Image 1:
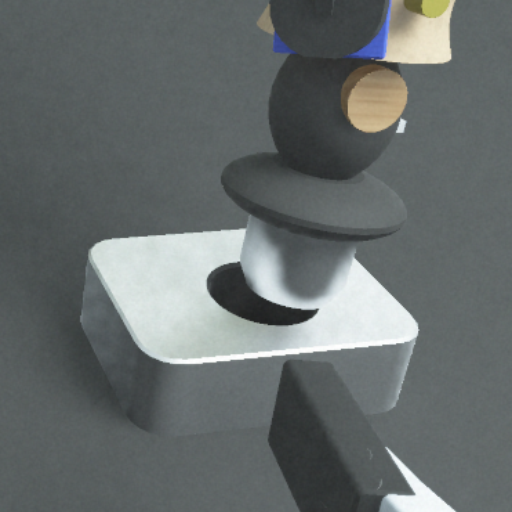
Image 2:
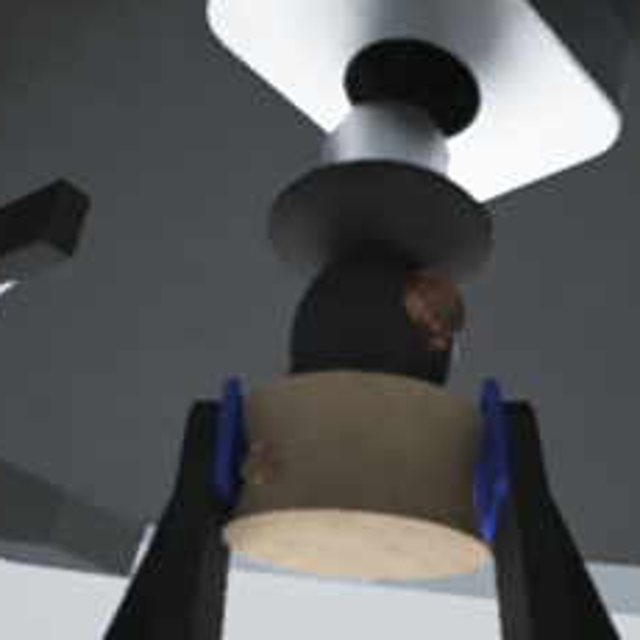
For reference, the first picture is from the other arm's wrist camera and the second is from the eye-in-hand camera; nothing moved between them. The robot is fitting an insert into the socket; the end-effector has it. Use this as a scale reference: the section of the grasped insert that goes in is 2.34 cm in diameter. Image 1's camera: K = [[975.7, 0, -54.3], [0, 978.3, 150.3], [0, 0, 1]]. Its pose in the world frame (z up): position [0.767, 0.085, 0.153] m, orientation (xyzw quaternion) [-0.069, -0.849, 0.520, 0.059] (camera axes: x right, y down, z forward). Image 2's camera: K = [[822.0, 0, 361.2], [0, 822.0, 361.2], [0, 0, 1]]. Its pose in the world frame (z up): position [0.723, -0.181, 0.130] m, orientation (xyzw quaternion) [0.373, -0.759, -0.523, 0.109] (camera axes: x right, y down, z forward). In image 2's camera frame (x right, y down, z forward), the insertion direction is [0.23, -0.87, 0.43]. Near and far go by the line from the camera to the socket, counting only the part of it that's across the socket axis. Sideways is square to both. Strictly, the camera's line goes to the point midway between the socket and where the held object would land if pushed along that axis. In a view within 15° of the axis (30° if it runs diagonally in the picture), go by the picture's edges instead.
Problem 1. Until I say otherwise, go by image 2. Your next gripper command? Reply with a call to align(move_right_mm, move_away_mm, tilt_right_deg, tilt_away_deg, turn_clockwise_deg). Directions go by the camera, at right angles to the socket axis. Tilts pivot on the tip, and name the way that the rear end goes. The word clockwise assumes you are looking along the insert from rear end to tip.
align(2.1, -6.4, -9, 2, 0)

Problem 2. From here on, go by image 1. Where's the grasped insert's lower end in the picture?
(287, 289)

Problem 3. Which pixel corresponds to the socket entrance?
(262, 292)

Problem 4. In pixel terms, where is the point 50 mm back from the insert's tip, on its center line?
(340, 78)

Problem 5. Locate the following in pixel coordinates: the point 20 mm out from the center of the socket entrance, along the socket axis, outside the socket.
(277, 219)

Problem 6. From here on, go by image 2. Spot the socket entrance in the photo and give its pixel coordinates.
(411, 94)

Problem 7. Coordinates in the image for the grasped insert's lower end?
(388, 135)

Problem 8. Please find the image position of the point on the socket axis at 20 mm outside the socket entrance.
(388, 179)

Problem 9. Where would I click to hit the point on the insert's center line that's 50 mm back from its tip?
(368, 375)

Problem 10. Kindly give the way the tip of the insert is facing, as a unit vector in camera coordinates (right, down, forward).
[0.08, -0.89, 0.44]

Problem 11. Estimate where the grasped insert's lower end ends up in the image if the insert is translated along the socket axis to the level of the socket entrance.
(393, 115)

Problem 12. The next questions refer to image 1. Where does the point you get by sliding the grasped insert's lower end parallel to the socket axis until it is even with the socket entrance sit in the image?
(283, 307)
